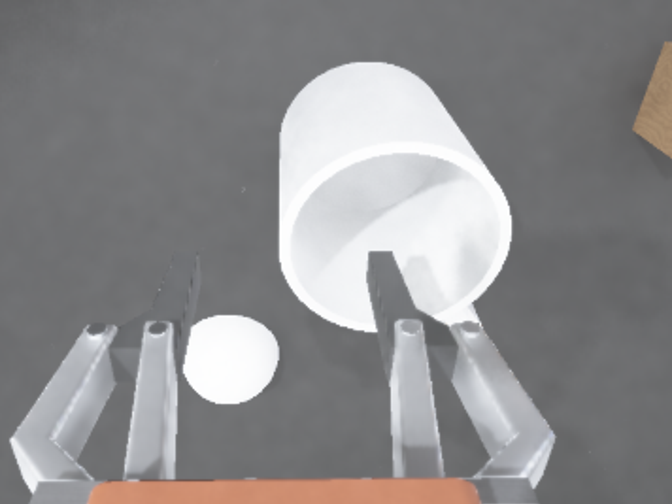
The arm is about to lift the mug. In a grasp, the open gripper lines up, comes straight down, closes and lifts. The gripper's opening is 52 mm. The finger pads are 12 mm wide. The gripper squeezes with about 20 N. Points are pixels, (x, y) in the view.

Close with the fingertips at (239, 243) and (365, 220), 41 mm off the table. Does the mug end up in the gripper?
Yes.
